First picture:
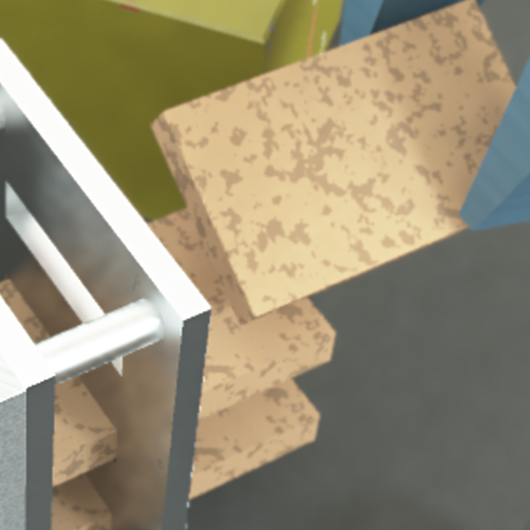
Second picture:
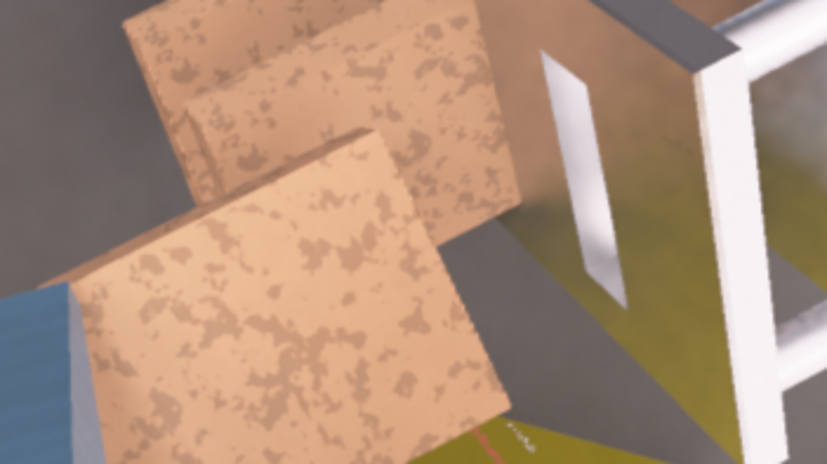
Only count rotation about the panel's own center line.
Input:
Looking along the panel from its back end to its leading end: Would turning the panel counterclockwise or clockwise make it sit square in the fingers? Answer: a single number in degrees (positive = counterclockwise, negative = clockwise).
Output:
-31
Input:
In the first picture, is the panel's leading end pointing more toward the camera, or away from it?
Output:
toward
